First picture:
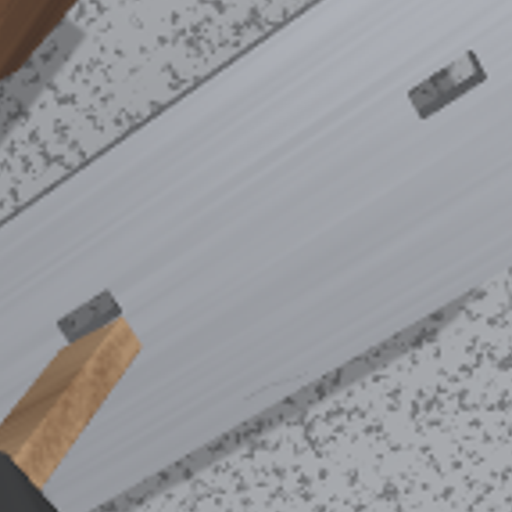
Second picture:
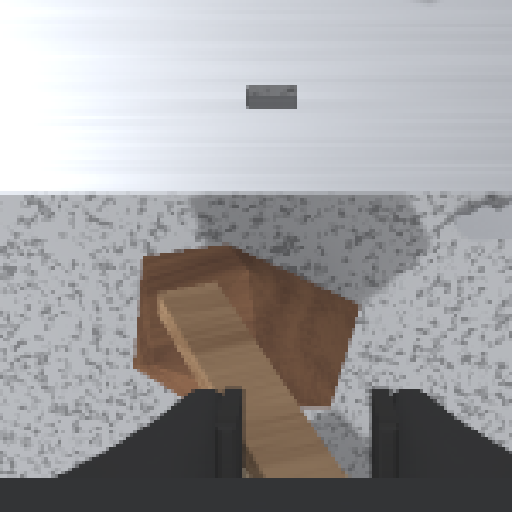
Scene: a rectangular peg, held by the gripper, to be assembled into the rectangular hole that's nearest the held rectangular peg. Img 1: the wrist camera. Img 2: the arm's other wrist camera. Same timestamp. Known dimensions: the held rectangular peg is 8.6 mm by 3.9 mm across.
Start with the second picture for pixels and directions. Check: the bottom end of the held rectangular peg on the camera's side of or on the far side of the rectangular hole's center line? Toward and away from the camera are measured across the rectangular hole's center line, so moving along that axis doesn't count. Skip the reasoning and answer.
Far side
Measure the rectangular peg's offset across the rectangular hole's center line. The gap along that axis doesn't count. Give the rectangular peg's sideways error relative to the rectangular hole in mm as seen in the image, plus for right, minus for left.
-9 mm
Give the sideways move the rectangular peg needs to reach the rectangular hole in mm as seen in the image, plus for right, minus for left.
+9 mm
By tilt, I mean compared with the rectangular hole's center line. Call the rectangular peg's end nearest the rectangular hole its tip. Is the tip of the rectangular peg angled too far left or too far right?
Too far left
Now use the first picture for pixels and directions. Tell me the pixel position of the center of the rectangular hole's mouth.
[89, 317]
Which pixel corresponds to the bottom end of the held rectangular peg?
[102, 346]
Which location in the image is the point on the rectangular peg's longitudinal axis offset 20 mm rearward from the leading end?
[26, 445]
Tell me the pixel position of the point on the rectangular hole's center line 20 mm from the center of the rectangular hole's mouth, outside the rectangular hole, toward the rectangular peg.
[81, 360]
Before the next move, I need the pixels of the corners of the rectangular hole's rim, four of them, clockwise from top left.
[55, 322], [107, 288], [123, 313], [71, 346]
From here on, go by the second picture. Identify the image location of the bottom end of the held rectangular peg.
[187, 297]
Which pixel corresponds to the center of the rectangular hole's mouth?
[271, 97]
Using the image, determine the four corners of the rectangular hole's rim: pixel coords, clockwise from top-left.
[245, 85], [297, 85], [297, 109], [246, 109]
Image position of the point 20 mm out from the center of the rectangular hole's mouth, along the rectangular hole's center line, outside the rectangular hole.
[268, 141]
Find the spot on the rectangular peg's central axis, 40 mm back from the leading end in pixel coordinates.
[288, 461]
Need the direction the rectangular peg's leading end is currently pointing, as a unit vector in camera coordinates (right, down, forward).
[-0.36, -0.49, 0.79]
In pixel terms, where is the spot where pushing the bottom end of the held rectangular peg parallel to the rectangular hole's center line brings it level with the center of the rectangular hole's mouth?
[213, 143]
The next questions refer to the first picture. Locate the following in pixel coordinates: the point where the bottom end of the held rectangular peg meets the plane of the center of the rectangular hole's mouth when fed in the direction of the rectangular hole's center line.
[118, 228]
